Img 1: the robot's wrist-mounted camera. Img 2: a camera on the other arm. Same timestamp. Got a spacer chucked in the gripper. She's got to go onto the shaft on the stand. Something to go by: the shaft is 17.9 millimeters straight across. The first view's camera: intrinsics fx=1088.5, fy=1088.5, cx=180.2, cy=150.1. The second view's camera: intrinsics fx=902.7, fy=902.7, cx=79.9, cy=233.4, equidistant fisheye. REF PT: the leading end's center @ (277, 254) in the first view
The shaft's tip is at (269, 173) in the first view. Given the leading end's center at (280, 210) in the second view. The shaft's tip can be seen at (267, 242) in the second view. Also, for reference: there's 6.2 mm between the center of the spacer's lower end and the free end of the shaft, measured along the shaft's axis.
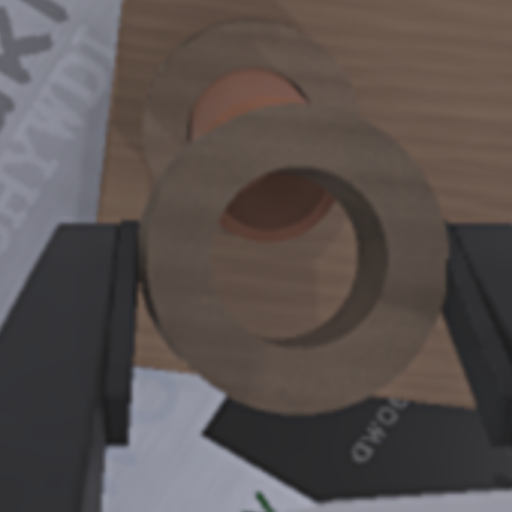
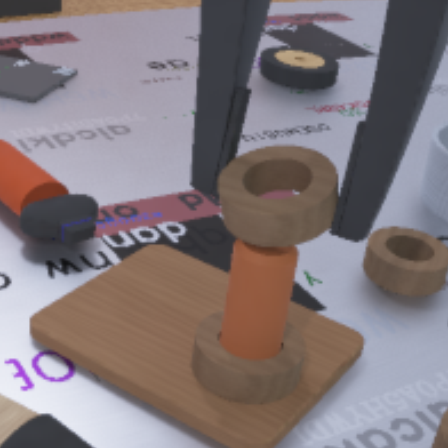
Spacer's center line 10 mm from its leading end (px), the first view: (298, 256)
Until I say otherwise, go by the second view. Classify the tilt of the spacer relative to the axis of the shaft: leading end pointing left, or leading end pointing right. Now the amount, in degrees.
Right, 12 degrees
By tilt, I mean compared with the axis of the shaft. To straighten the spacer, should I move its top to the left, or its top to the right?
Top to the right
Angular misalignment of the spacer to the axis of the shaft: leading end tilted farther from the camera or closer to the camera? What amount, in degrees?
Farther, 11 degrees
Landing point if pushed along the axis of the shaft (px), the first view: (272, 241)
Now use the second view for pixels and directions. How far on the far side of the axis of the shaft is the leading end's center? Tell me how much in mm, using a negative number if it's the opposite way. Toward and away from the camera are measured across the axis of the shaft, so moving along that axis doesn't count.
8
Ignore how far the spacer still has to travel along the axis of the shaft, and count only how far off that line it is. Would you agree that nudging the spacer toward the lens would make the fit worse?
No
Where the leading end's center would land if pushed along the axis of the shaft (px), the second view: (277, 230)
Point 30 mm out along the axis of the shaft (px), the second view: (283, 140)
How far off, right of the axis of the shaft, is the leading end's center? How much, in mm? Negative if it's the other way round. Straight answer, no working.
2
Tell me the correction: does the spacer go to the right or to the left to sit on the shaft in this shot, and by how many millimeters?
To the left, 2 millimeters
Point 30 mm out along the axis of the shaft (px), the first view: (296, 235)
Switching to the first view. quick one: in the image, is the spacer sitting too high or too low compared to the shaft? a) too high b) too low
b
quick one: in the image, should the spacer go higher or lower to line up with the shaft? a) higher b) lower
a
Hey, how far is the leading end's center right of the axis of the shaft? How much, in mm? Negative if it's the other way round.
0
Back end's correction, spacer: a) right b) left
b
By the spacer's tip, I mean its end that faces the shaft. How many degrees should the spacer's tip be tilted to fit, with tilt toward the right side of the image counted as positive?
8°
